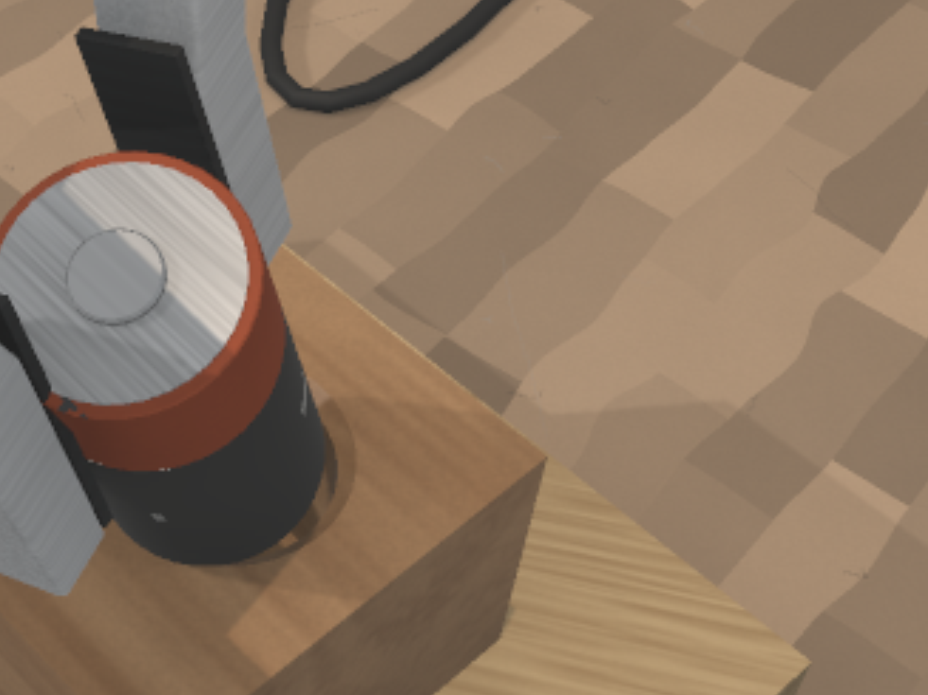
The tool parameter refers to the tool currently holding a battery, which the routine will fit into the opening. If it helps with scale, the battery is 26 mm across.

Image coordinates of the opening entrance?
[220, 451]
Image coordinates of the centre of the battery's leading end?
[208, 452]
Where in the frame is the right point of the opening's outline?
[338, 459]
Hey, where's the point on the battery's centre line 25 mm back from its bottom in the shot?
[168, 376]
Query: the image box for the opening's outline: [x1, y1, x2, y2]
[103, 360, 338, 550]
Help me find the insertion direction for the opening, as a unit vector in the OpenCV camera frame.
[0.03, 0.71, 0.70]
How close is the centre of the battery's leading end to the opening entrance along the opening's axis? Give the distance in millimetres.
7.1 mm
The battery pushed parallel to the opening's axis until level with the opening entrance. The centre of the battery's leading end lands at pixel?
[206, 490]
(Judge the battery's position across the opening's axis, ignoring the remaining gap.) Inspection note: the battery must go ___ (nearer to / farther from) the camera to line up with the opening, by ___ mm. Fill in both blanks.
Farther from, 5.6 mm
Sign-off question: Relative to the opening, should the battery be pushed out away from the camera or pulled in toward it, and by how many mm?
Out away from the camera, 5.6 mm
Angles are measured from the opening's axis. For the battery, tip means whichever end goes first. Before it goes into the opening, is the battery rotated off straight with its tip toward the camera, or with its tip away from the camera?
It's rotated with its tip away from the camera.
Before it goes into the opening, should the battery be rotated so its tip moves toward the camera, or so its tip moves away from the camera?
It should be rotated so its tip moves toward the camera.
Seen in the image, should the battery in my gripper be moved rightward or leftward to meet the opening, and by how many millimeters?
Rightward, 1.3 mm
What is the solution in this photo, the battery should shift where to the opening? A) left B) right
B
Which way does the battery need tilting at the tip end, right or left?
Left
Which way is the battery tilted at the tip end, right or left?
Right
